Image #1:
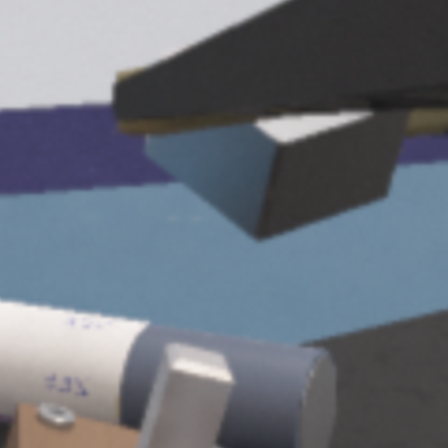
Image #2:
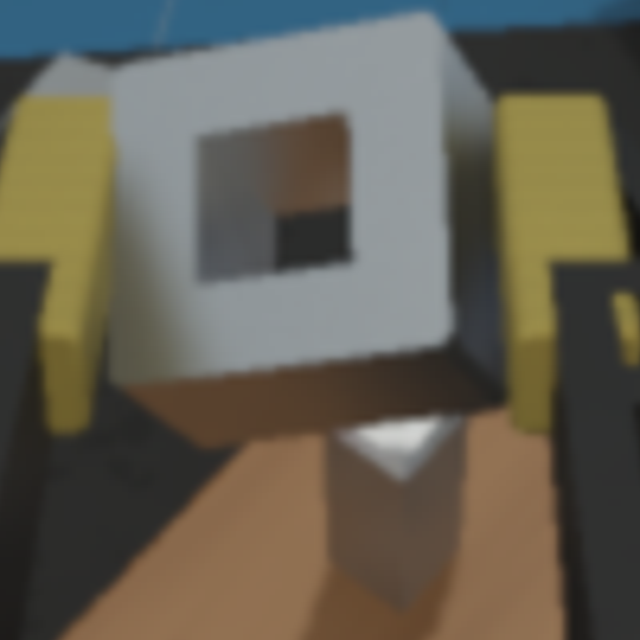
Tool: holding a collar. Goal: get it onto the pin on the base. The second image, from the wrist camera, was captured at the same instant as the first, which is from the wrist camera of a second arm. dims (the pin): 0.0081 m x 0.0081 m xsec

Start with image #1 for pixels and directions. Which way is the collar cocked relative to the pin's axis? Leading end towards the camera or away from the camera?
Away
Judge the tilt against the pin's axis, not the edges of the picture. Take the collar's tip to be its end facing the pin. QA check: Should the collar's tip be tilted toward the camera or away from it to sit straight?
The tip should be tilted 21° toward the camera.
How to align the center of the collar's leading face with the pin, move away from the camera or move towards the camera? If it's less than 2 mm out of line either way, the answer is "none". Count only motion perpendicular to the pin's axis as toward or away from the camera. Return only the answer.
Away
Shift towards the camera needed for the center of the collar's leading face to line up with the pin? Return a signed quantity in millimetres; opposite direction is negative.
-5.3
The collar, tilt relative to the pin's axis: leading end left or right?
Right
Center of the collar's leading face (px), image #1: (264, 175)
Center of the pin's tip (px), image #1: (200, 356)
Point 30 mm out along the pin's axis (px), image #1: (266, 135)
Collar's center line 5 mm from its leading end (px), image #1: (272, 140)
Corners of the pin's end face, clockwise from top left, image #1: (175, 343), (221, 354), (227, 371), (179, 359)
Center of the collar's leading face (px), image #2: (346, 275)
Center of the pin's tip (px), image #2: (395, 409)
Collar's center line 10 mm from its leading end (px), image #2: (295, 221)
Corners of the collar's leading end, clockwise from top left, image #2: (194, 150), (496, 101), (512, 411), (194, 451)
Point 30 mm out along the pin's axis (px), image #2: (397, 188)
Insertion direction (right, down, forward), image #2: [0.00, 0.56, 0.83]
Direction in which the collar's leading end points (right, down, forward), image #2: [0.30, 0.37, 0.88]
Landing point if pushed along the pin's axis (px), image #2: (351, 460)
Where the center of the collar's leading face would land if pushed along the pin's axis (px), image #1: (205, 371)
